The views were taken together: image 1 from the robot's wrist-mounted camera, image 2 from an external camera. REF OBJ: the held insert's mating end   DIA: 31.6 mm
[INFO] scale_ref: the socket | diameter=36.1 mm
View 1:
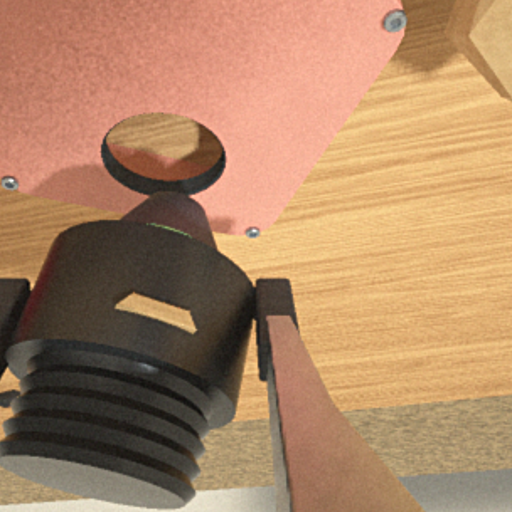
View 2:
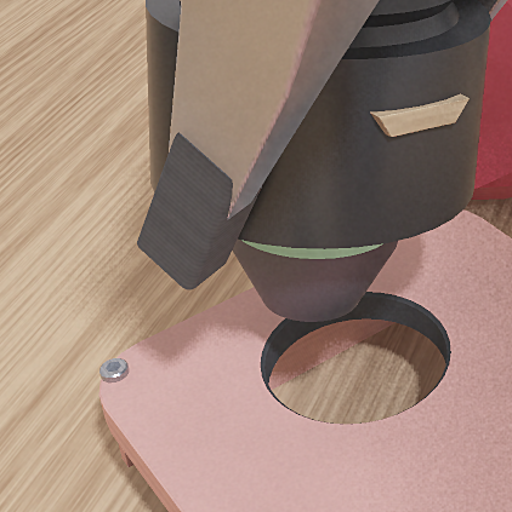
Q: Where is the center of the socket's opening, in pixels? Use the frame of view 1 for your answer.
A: (164, 159)
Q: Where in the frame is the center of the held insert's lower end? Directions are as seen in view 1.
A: (176, 211)
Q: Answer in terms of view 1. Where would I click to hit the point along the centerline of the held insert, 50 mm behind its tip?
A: (129, 364)
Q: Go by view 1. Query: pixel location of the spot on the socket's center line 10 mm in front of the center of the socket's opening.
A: (162, 184)
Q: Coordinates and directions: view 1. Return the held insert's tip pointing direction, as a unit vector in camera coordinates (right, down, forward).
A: [0.18, -0.84, 0.51]
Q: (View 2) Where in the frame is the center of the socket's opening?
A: (356, 353)
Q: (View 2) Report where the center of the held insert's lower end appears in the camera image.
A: (311, 295)
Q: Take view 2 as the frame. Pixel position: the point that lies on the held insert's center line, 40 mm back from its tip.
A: (318, 100)
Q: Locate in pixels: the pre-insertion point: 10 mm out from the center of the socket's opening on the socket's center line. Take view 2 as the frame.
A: (352, 314)
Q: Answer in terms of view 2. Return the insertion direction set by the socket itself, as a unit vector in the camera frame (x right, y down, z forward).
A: [0.02, 0.84, 0.54]
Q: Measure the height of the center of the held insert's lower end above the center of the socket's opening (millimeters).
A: 14.7 mm
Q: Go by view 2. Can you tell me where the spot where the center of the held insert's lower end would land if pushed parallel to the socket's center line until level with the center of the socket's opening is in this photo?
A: (318, 352)
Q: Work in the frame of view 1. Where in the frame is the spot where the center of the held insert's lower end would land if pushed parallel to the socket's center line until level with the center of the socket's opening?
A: (178, 173)
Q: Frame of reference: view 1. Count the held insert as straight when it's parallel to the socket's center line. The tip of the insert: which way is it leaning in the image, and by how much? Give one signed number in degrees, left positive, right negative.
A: -11.3°
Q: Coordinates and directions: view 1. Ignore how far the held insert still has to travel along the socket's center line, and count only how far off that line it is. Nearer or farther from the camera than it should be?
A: farther
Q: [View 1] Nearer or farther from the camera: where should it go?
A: nearer
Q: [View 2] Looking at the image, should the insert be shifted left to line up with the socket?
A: No
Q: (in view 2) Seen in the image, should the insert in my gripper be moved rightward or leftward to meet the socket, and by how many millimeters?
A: Rightward, 7.4 mm
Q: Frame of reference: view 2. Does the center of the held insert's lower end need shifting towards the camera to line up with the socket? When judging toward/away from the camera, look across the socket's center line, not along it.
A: yes
